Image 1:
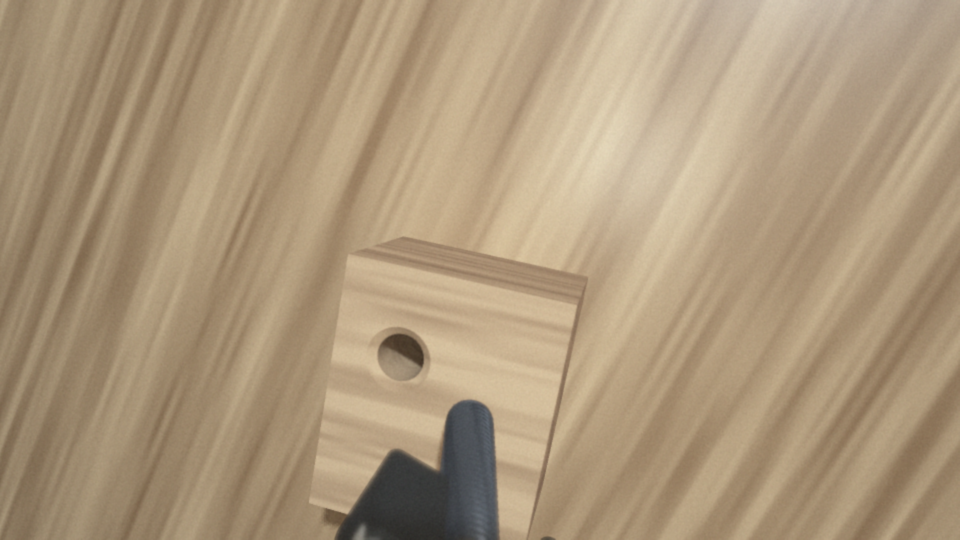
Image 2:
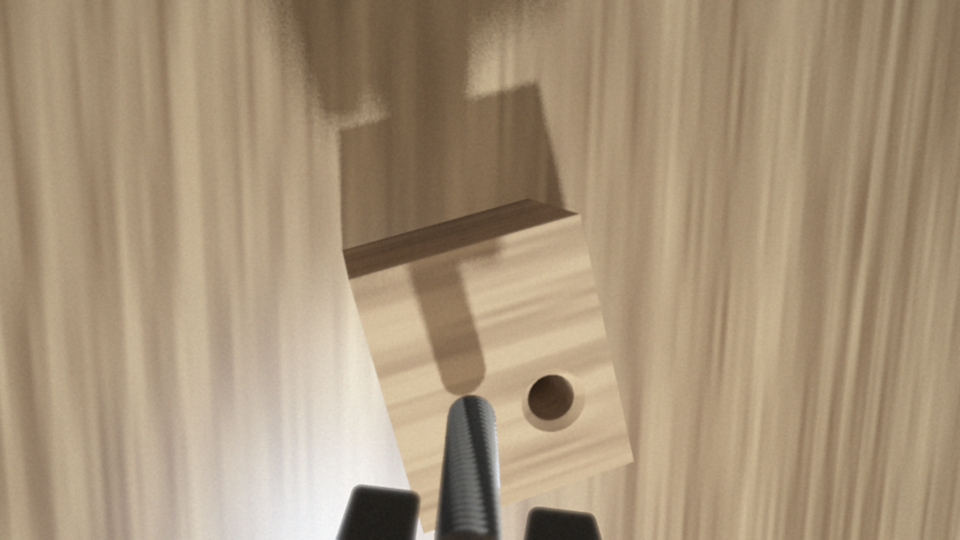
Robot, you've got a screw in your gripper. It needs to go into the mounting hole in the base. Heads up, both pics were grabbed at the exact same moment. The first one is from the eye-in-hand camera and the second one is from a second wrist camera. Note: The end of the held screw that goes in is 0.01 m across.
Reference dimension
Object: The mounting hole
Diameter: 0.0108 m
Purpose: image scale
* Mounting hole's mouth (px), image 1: (397, 359)
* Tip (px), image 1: (469, 421)
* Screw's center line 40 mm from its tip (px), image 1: (466, 525)
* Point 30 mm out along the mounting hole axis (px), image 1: (347, 401)
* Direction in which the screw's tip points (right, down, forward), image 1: [0.00, -0.21, 0.98]
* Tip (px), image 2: (471, 416)
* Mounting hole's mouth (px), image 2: (553, 400)
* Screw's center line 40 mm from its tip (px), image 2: (468, 519)
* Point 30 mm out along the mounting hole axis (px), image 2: (603, 456)
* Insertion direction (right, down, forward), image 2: [-0.21, -0.18, 0.96]
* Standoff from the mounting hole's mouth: 8.8 mm
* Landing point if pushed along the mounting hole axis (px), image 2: (463, 401)
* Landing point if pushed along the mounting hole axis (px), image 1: (478, 407)

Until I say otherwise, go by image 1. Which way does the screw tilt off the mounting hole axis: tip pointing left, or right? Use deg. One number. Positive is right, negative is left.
-11

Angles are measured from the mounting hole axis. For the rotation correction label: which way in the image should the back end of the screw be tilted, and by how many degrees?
Left, 11°

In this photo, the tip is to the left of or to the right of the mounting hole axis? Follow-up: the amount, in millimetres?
Right, 17.8 mm

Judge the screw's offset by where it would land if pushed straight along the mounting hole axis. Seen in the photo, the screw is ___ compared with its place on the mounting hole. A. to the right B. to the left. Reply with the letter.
A

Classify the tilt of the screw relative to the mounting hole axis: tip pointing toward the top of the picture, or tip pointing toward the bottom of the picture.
Up

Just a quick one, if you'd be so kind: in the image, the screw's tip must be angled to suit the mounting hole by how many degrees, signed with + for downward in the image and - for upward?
+4°

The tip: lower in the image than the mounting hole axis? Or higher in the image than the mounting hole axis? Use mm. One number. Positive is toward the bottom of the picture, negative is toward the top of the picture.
9.7

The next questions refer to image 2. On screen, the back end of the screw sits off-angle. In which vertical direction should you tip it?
Up
